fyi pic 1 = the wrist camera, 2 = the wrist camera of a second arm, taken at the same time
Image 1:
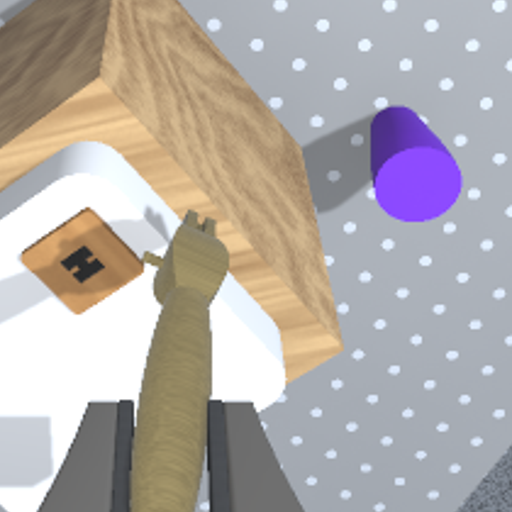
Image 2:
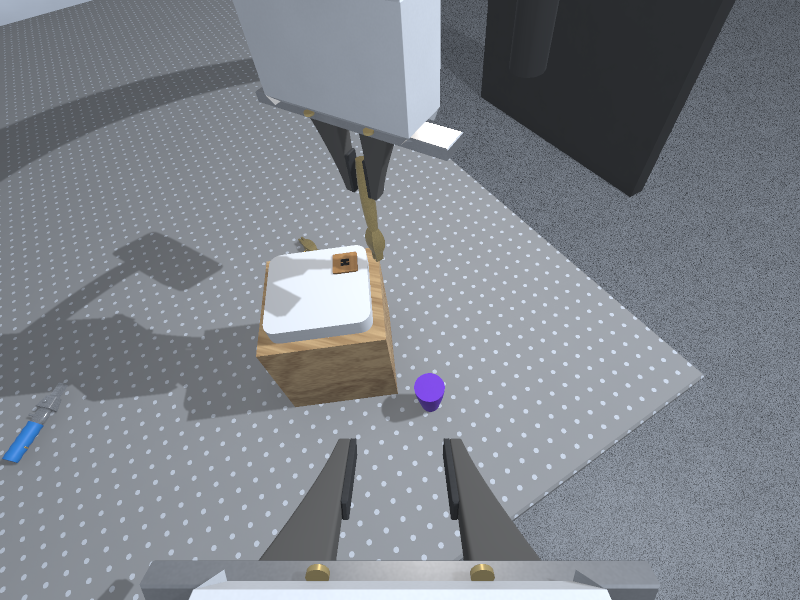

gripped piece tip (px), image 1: (196, 226)
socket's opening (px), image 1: (82, 264)
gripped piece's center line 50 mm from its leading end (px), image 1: (173, 413)
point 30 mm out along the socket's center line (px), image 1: (66, 380)
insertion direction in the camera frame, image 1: [0.01, -0.40, 0.91]
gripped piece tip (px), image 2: (378, 258)
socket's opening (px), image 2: (344, 262)
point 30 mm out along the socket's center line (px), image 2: (335, 229)
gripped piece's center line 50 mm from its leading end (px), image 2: (366, 191)
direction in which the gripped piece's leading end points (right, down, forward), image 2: [0.09, 0.67, 0.74]
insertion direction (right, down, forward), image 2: [0.08, 0.58, 0.81]
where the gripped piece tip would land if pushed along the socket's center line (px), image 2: (379, 262)
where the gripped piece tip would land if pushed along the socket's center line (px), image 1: (196, 214)
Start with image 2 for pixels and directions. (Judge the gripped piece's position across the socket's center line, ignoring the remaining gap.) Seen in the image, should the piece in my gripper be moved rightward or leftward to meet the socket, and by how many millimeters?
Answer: Leftward, 21.7 mm
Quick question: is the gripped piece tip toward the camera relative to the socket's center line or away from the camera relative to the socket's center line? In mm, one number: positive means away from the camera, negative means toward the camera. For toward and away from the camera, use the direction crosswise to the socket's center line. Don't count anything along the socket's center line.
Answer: -6.9
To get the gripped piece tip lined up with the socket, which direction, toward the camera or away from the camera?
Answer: away
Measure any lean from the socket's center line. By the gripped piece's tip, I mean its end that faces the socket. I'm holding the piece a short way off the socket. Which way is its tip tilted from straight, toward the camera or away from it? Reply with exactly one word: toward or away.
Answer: toward
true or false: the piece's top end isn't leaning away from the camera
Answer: false
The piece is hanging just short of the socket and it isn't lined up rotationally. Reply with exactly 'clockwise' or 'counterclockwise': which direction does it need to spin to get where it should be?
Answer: clockwise
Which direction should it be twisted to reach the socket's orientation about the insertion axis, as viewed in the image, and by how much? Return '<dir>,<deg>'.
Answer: clockwise,29
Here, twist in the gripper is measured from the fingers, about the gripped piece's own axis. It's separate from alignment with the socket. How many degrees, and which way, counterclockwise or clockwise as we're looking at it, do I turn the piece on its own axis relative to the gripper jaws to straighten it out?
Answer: 23 degrees counterclockwise
